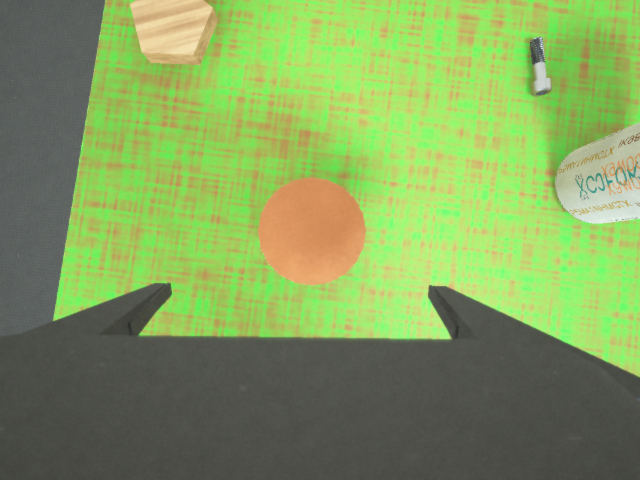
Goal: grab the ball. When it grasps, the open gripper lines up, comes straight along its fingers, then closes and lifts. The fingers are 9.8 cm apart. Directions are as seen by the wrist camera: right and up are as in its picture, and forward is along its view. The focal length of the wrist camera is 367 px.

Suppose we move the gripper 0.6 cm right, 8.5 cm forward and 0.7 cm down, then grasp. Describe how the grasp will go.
A finger catches its edge, and pushes it aside.

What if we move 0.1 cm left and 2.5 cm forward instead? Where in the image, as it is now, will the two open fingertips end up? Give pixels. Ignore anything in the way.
(191, 281) and (409, 283)

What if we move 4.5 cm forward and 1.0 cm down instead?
(207, 296) and (401, 298)

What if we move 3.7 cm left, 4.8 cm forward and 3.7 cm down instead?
(137, 347) and (327, 349)

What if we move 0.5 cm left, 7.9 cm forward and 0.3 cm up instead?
(215, 266) and (379, 267)

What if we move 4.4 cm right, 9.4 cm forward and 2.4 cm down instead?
(299, 307) and (454, 308)

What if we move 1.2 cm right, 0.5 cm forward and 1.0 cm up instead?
(206, 262) and (454, 264)

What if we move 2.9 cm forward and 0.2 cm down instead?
(196, 284) and (409, 286)

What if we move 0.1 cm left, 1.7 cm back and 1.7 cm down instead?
(149, 345) and (441, 349)
